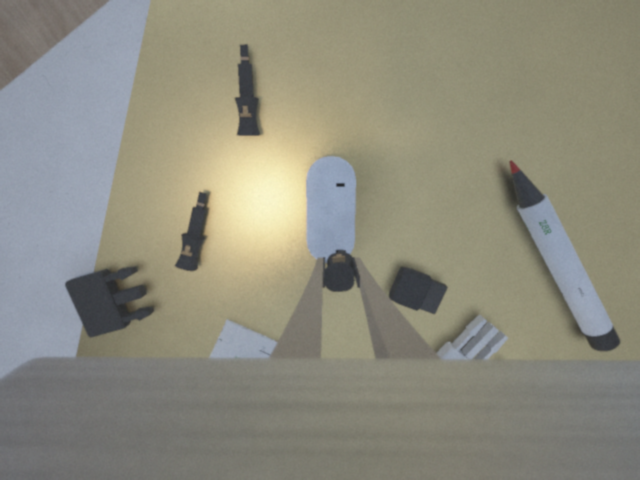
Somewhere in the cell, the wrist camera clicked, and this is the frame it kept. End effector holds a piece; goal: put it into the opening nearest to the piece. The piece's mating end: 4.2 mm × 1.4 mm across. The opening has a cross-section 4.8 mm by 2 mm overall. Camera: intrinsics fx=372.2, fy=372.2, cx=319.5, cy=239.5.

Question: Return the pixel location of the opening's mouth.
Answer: [339, 251]

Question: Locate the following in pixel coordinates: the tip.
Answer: [342, 251]

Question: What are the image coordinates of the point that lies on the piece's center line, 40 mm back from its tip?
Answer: [339, 274]

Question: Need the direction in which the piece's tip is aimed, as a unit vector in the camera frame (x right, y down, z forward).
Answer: [0.09, -0.21, 0.97]

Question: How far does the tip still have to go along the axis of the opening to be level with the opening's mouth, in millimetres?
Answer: Can't tell exactly from nearly end-on: probably 0 to 18 mm. A look from the side would help.

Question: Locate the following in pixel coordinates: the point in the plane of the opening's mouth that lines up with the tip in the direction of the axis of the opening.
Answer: [341, 246]

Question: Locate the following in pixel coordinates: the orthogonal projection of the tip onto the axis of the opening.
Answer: [340, 256]

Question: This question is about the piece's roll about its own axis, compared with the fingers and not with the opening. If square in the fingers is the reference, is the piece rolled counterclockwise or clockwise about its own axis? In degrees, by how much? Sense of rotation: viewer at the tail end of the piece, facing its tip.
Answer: Hard to tell from this view: somewhere between 9.0° clockwise and 23.0° counterclockwise. A closer look or another angle would help.

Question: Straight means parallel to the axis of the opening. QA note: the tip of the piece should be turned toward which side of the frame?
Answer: Left

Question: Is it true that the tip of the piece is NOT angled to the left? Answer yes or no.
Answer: yes

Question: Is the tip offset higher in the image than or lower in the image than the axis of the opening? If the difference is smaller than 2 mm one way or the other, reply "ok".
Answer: higher

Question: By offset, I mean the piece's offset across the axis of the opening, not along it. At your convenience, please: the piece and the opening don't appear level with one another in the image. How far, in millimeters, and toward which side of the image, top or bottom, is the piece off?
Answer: Toward the top, 2.9 mm

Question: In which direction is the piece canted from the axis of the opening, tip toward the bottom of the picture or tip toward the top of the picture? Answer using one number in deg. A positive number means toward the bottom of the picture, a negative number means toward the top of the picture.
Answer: 0.3

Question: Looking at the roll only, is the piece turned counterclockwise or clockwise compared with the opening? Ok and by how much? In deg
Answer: Hard to tell from this view: somewhere between 15.0° clockwise and 17.0° counterclockwise. A closer look or another angle would help.
